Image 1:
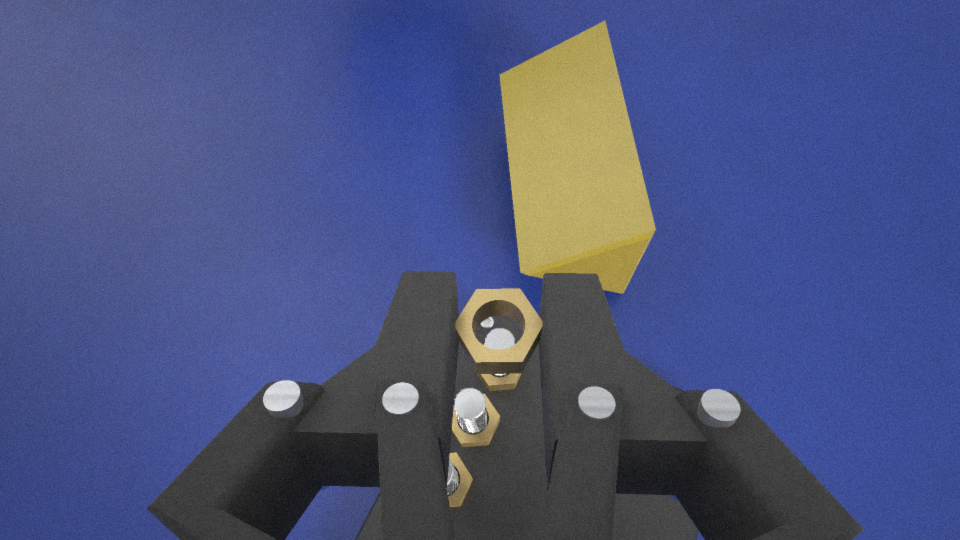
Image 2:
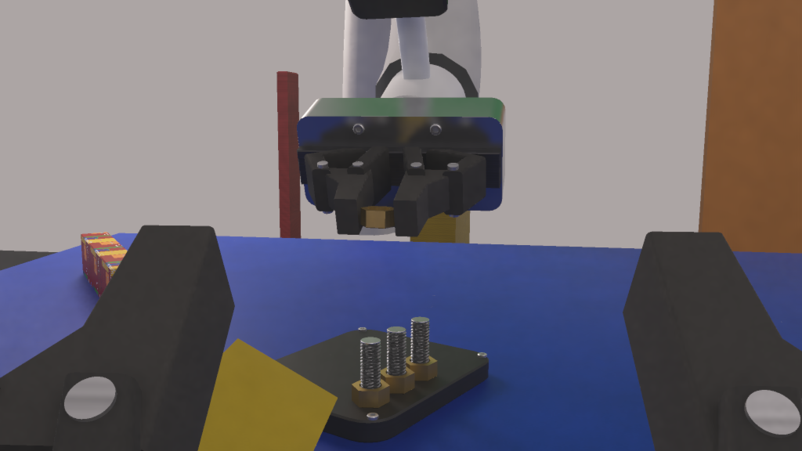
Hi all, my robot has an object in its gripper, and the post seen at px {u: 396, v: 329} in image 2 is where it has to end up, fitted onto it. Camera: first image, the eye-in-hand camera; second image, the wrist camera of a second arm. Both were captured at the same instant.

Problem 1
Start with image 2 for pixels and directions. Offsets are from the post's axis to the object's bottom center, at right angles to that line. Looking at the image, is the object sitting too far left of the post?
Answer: Yes
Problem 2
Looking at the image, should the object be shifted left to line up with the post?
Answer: No
